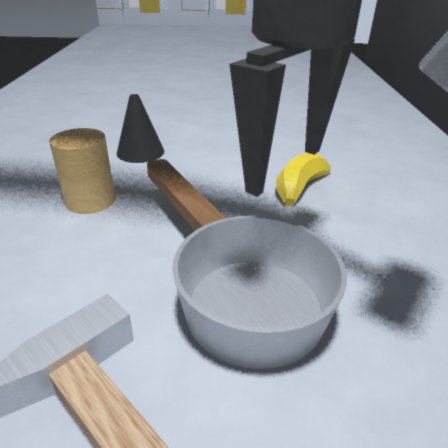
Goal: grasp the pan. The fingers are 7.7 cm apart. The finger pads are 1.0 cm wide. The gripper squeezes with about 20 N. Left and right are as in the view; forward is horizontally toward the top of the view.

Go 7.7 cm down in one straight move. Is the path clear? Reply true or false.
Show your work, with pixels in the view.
Path of the gripper's tip: (285, 171) to (276, 251)
Height above the table: 8.9 cm to 1.2 cm
Nothing is in the way.
Answer: true
